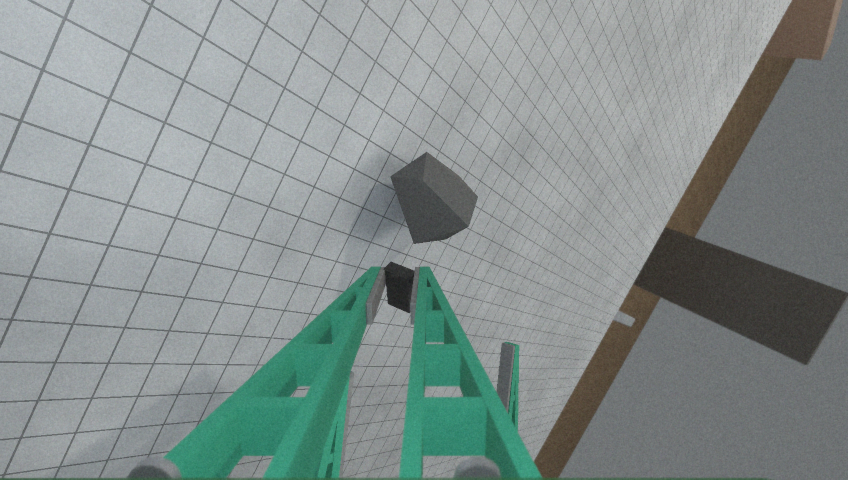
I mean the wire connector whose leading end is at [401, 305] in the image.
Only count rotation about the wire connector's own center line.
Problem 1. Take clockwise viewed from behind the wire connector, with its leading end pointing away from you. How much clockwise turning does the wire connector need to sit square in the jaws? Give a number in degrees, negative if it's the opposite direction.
-29.5

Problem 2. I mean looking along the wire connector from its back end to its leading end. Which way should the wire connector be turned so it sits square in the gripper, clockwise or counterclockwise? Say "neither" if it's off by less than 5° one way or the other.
counterclockwise

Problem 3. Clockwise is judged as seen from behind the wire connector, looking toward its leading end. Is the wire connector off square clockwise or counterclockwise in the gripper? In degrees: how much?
clockwise, 29.5°

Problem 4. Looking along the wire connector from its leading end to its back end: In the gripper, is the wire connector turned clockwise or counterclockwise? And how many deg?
counterclockwise, 29.5°

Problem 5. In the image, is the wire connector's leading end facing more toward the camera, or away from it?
away
